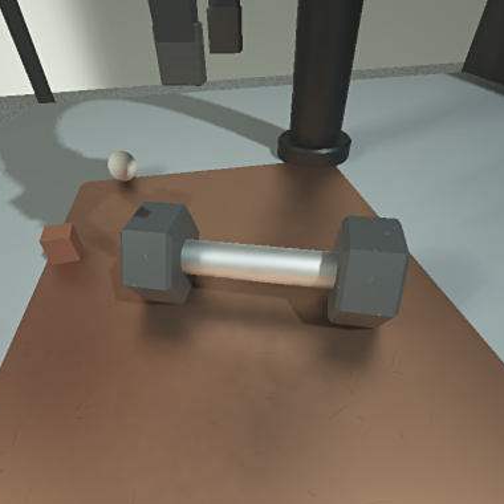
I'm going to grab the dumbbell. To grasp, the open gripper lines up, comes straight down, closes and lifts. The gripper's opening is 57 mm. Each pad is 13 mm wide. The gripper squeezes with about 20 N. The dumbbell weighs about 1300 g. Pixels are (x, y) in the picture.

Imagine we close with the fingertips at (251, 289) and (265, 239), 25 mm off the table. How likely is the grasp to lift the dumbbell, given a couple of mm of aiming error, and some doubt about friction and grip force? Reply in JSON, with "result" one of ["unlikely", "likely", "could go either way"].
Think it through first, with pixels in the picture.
Way in: clear.
The fingers overlap it by 17 mm from their tips.
Width at the pads: 23 mm
Once gripped, the pads press on it head-on.
Weight: about 1300 g
Center of mass: (257, 263), 0 mm horizontally from the middle of where it's gripped
The pads can hold that.
Answer: {"result": "likely"}
